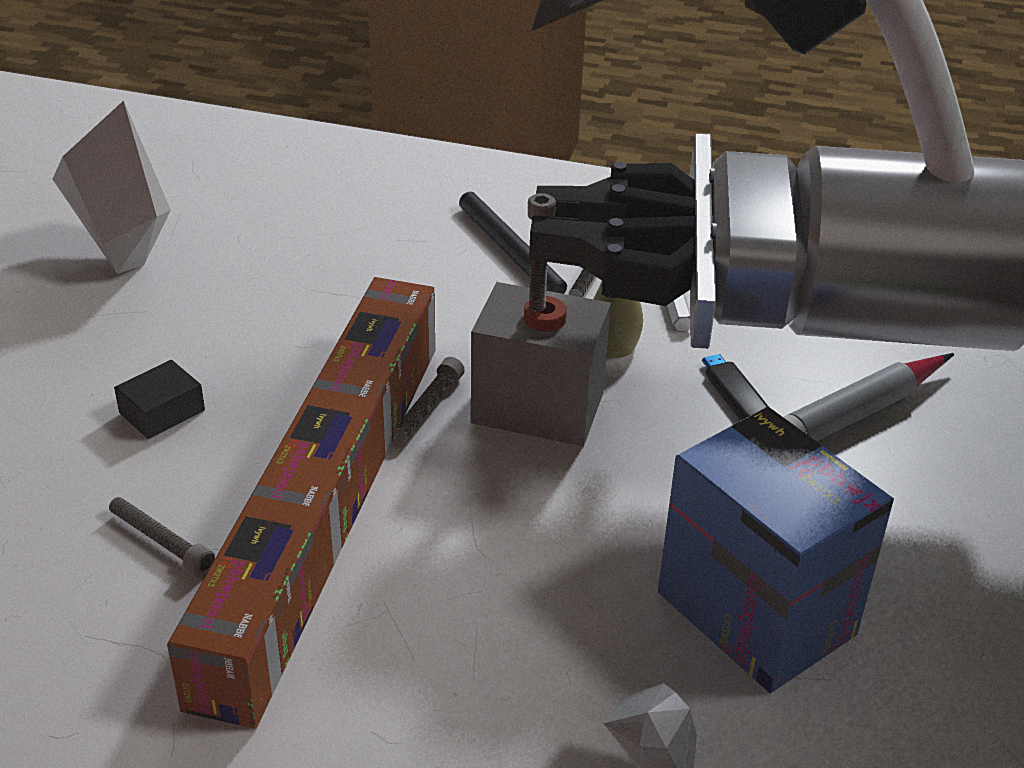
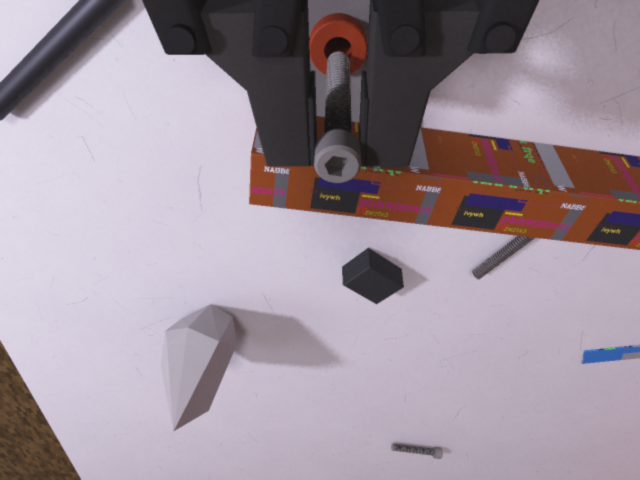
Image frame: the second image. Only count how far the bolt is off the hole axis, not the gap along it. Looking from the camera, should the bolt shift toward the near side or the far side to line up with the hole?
Near side

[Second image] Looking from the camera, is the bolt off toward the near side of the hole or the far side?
Far side

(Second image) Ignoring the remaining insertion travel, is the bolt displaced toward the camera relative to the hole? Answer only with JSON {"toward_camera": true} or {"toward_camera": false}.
{"toward_camera": false}
